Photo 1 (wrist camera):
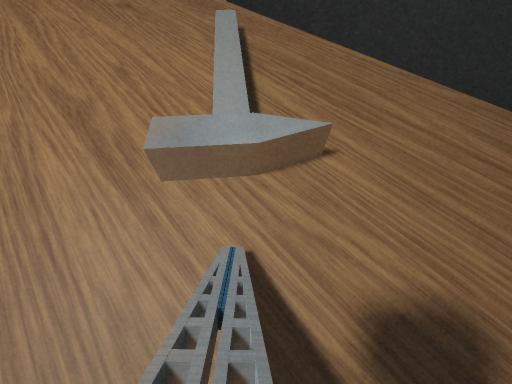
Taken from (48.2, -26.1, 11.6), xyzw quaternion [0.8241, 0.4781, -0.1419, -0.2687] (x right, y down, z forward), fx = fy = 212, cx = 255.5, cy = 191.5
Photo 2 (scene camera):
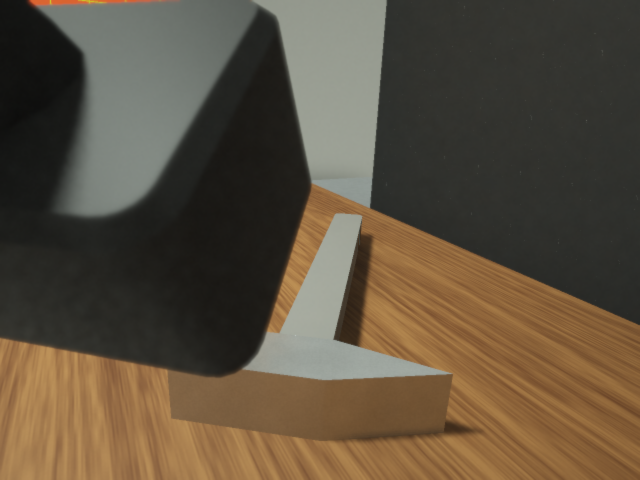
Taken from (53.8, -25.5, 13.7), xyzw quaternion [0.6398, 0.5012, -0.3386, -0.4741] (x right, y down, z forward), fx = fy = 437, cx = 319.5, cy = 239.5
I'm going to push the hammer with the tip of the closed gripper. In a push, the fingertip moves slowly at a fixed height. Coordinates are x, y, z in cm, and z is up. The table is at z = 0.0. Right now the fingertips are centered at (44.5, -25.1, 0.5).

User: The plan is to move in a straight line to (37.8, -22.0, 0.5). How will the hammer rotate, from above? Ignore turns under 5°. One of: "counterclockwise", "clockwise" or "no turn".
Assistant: no turn

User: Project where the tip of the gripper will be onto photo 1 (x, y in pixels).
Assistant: (229, 155)

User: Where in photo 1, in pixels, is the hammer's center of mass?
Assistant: (227, 130)
